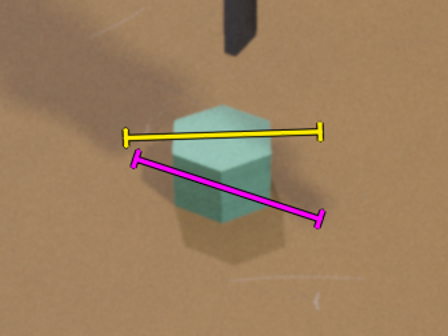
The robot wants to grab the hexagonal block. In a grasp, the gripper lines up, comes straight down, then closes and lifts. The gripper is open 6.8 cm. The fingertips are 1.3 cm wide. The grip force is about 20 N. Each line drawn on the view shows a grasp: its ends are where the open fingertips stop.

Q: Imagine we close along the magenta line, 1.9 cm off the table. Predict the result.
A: A finger catches its edge, and pushes it aside.
